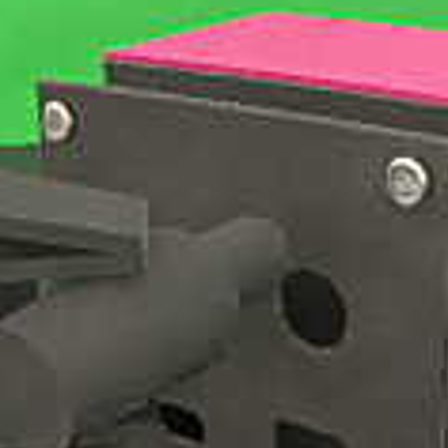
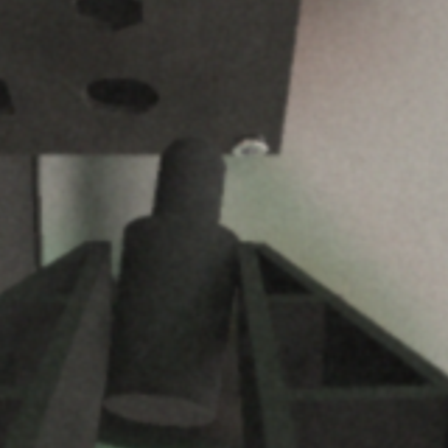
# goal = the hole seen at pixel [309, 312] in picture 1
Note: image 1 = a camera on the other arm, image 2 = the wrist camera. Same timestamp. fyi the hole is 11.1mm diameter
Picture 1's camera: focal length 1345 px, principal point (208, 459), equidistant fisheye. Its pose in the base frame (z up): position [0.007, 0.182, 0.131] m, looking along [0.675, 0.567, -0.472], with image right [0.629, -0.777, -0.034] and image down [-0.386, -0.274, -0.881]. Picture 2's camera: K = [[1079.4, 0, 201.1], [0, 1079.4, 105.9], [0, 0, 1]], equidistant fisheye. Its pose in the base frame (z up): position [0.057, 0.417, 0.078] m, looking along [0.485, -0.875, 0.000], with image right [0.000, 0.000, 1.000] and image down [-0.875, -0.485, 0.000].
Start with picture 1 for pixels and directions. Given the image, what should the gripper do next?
Swing the grasped piece's back end 4° toward the top of the picture and 6° toward the viewer, pivoting on its leading end. Shift the grasped piece 10 mm toward the bottom of the picture and 6 mm away from the viewer. Then guide it straight in.
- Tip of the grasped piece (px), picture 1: (265, 248)
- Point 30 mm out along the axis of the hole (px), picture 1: (156, 393)
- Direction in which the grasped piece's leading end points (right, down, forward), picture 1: [0.65, -0.47, 0.59]
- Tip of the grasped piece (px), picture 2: (194, 150)
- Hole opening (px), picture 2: (120, 97)
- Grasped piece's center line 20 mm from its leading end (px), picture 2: (177, 275)
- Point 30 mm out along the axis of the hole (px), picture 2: (113, 284)
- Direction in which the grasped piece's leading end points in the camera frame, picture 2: [0.11, -0.85, 0.52]
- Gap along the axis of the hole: 9 mm
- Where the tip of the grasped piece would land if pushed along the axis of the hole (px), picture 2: (194, 97)
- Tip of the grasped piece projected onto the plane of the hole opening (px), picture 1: (309, 228)
